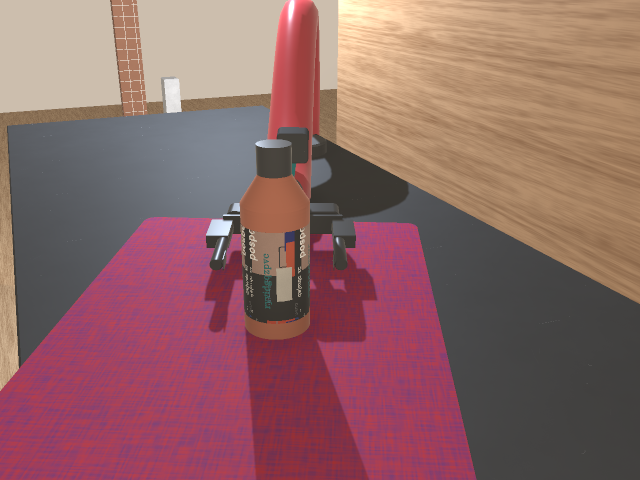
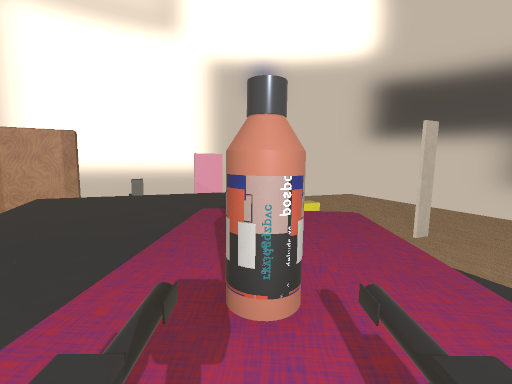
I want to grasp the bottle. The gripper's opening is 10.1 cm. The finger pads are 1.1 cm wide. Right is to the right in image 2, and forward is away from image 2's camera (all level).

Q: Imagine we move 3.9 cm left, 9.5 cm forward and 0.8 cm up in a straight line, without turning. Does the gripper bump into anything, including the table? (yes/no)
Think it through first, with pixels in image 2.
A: Path of the gripper's tip: [268, 291] to [221, 231]
Height above the table: 3.2 cm to 4.0 cm
After 6.3 cm, a finger hits the bottle at [301, 244].
Answer: yes
